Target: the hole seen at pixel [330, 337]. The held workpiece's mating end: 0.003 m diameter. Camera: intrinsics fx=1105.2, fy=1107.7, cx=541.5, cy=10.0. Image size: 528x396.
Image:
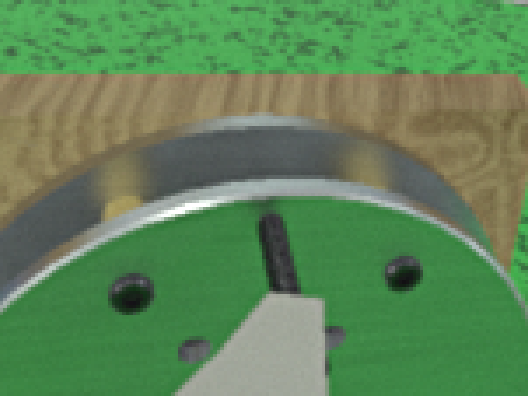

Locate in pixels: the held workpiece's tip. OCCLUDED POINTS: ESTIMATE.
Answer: [270, 223]
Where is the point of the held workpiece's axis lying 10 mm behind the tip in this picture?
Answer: [282, 279]
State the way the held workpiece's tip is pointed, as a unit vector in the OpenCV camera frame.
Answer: [-0.34, -0.40, 0.85]
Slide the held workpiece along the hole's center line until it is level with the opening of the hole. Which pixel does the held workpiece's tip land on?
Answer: [267, 212]
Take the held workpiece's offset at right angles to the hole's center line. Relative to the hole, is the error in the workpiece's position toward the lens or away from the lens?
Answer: Toward the lens
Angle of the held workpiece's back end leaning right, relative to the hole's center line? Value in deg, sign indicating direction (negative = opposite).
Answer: -1
